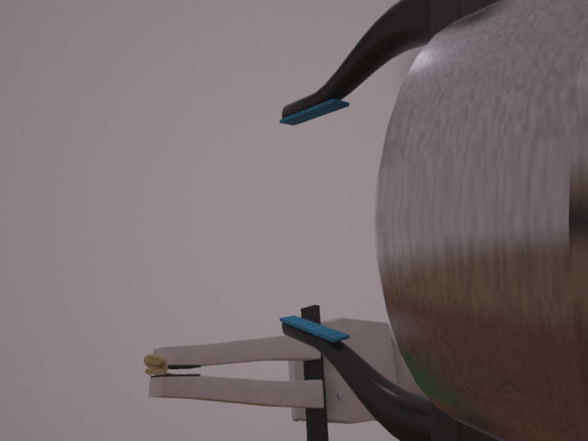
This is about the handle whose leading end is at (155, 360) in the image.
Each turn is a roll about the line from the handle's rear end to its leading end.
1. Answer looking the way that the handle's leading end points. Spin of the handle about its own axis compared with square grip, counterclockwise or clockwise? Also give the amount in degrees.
12° counterclockwise
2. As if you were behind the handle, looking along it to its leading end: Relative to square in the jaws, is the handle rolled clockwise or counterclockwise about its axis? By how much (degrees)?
12° counterclockwise
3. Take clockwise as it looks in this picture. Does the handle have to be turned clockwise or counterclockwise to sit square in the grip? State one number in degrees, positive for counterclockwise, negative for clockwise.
12
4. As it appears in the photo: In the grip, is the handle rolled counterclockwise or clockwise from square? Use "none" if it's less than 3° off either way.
clockwise
